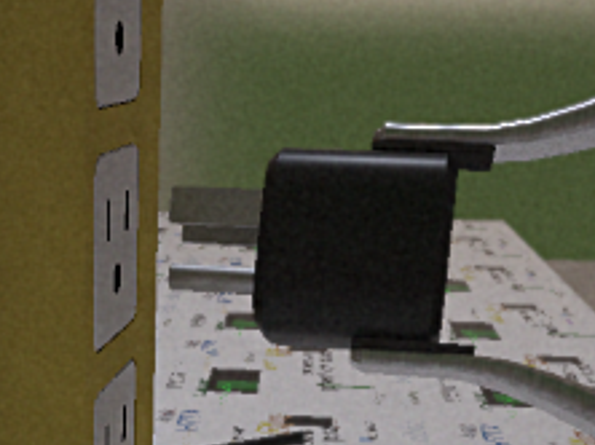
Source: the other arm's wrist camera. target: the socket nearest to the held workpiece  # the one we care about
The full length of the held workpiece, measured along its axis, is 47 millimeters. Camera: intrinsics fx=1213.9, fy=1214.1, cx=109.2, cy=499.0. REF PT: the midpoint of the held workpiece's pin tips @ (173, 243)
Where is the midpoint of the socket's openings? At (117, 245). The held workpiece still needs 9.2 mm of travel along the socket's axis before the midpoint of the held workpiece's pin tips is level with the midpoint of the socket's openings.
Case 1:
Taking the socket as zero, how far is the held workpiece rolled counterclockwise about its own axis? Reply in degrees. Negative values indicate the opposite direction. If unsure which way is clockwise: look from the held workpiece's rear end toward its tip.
-24
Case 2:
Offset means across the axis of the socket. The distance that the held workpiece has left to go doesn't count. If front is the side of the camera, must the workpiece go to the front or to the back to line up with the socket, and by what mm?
To the front, 4 mm.
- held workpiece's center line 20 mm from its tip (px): (286, 249)
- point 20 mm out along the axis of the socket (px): (230, 251)
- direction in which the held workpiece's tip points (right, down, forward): [-0.97, -0.10, 0.24]
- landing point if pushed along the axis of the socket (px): (123, 241)
